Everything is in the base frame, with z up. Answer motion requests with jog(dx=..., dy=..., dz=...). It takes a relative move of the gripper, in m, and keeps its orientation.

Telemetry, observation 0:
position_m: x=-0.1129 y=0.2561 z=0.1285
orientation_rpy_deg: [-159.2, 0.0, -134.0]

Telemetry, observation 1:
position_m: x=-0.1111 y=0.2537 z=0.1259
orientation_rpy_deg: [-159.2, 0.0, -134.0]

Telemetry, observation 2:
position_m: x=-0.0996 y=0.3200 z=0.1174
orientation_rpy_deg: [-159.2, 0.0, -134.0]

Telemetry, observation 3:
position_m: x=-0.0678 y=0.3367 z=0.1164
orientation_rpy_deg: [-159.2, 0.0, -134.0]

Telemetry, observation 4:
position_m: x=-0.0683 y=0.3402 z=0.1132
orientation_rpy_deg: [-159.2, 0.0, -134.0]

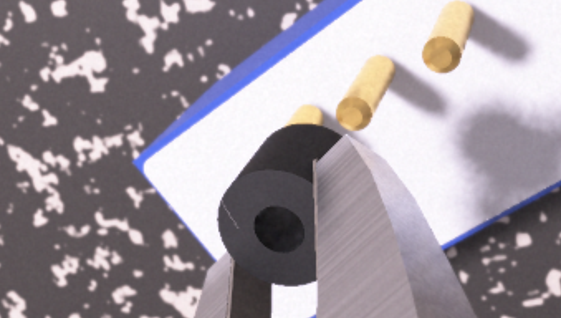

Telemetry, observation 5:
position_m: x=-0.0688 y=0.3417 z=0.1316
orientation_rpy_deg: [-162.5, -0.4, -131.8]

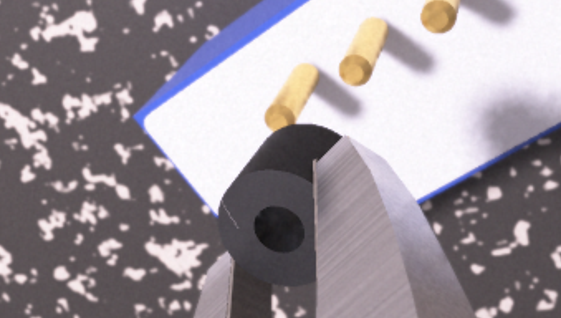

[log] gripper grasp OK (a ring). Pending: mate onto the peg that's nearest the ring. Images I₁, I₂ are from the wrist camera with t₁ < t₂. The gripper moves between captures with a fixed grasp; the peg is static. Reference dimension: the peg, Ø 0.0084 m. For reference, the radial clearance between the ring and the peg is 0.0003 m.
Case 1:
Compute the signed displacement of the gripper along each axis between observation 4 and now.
x=-0.0005 y=0.0015 z=0.0184
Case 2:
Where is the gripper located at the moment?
x=-0.0688 y=0.3417 z=0.1316
